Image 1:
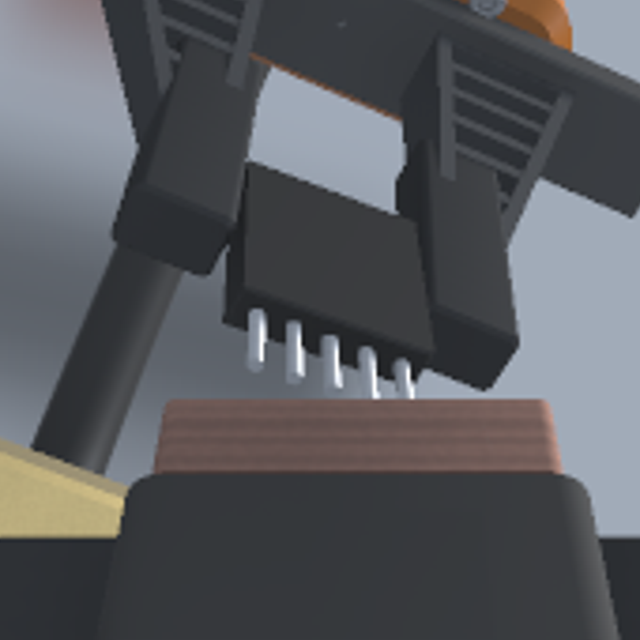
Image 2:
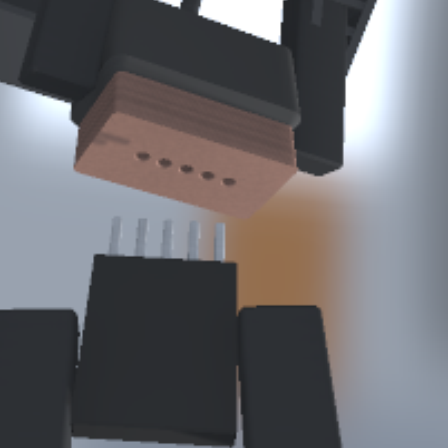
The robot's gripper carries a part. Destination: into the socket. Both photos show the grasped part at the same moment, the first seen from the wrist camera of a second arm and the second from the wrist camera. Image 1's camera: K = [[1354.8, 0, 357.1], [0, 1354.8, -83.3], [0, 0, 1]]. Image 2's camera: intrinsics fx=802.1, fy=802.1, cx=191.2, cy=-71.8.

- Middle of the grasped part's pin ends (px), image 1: (332, 391)
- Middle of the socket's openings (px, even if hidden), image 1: (357, 477)
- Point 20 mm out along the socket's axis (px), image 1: (357, 310)
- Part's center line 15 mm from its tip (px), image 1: (326, 277)
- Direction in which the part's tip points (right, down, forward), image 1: [0.05, 0.39, -0.92]
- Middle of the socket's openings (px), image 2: (185, 169)
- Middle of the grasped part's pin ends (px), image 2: (168, 222)
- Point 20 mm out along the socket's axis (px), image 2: (186, 307)
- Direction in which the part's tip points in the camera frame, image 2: [0.05, -0.62, 0.78]
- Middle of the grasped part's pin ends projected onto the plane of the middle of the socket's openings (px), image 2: (169, 169)
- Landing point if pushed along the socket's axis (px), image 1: (330, 466)
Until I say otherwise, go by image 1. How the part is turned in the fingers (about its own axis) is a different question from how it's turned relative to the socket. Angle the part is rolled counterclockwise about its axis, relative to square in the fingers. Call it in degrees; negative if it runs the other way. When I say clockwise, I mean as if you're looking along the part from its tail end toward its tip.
0
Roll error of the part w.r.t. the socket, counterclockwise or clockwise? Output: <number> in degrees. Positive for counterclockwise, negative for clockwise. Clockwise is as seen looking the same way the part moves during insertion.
+26
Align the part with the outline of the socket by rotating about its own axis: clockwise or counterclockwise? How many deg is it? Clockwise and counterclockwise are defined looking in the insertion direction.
Clockwise, 26 degrees
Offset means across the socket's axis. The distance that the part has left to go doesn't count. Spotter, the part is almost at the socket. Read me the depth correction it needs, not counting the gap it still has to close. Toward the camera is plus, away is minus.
-1 mm
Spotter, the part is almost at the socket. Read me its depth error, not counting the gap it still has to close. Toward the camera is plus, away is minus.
+1 mm
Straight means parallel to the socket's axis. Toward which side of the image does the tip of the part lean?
Right
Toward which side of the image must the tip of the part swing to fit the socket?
Left
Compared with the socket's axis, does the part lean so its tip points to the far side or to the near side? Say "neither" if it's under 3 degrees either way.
neither
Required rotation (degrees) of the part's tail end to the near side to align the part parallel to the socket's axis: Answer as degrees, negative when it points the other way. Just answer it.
-1
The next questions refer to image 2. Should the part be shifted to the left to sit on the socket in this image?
No
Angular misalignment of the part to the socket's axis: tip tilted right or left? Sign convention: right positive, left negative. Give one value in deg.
+3
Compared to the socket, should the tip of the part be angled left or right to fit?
Left.
